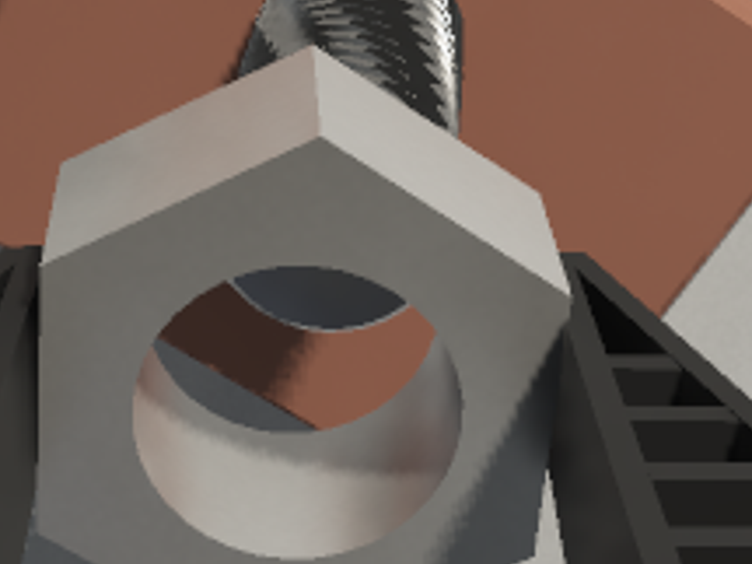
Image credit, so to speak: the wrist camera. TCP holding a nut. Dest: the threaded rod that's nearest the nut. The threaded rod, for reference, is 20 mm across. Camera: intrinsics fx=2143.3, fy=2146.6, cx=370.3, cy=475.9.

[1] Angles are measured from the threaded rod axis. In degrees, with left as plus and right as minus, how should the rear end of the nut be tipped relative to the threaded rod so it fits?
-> +6°

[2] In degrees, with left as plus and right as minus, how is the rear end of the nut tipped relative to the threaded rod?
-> -6°

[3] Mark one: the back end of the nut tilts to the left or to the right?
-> right

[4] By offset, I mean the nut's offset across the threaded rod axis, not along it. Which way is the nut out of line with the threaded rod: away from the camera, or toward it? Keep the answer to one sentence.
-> It is out of line toward the camera.

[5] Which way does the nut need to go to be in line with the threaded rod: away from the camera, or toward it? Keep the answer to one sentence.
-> It needs to go away from the camera.

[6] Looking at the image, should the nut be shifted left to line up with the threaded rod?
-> No

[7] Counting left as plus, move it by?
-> -1.5 mm

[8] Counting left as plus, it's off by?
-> 1.5 mm
